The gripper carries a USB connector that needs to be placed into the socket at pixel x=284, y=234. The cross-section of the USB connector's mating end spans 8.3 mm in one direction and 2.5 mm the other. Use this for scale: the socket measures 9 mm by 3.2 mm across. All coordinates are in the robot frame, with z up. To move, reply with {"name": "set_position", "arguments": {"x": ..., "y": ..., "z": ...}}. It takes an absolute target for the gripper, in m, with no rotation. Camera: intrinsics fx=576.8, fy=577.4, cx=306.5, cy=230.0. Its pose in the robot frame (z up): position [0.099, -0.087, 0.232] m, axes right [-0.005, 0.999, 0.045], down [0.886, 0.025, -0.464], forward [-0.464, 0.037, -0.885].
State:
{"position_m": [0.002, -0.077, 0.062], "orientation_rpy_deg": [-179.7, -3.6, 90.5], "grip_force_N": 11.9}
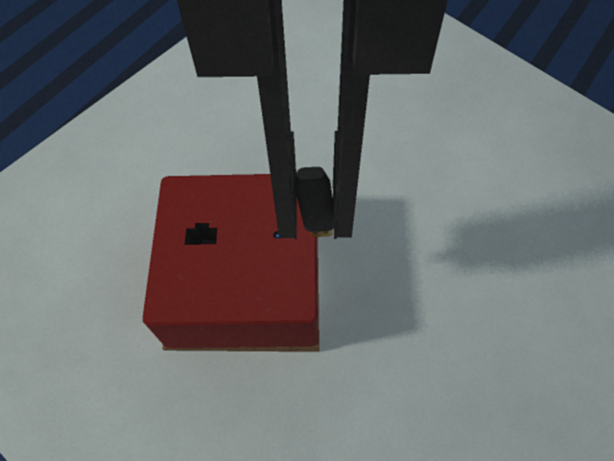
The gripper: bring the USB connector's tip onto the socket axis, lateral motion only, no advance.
{"name": "set_position", "arguments": {"x": -0.002, "y": -0.091, "z": 0.061}}
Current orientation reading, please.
[-179.7, -3.6, 90.5]
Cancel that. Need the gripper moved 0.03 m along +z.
{"name": "set_position", "arguments": {"x": 0.002, "y": -0.077, "z": 0.092}}
